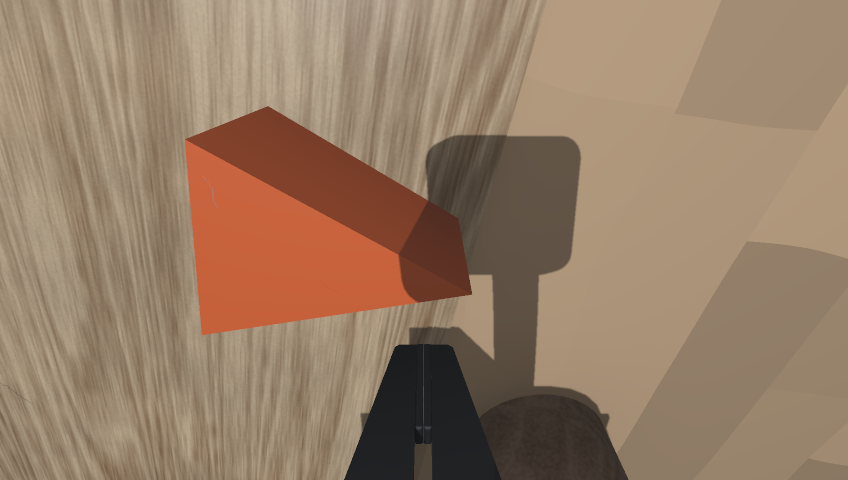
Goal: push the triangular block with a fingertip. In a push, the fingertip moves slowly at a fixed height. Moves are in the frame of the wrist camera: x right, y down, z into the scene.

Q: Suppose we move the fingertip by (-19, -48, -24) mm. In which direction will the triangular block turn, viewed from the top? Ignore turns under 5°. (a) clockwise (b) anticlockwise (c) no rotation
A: b
